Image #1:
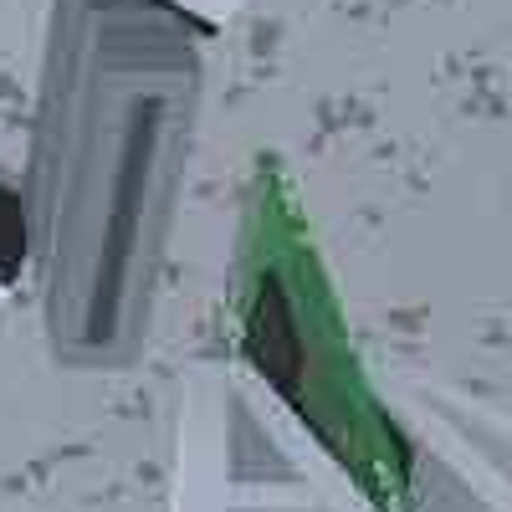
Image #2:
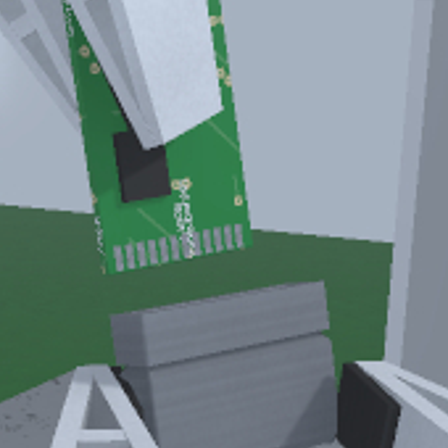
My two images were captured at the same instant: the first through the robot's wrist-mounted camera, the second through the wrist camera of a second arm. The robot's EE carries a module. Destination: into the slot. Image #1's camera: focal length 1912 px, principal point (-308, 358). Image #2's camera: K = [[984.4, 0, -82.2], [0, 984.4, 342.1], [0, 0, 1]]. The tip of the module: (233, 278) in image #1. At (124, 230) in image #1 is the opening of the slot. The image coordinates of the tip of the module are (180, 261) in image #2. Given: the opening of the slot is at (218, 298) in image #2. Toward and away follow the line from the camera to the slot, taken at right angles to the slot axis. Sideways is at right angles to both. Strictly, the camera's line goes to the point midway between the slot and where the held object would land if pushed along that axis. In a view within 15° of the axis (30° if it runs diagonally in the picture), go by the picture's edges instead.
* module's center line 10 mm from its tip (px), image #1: (259, 359)
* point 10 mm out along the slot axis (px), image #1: (147, 309)
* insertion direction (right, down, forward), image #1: [-0.02, -0.69, 0.72]
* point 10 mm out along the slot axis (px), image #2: (210, 228)
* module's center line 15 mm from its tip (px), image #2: (166, 161)
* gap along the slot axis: 5.8 mm
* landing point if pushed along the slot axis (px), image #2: (185, 299)
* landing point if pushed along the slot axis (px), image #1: (218, 233)

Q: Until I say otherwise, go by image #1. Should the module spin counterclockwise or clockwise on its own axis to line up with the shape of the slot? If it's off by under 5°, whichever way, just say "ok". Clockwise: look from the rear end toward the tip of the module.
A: ok

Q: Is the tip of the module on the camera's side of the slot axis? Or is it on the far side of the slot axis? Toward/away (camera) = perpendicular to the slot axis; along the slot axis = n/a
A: far side

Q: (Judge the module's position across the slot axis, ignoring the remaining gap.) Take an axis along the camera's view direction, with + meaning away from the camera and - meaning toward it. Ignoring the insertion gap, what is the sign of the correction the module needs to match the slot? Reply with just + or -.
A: -

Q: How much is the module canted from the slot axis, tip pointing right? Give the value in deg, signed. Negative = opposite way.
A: 0.4
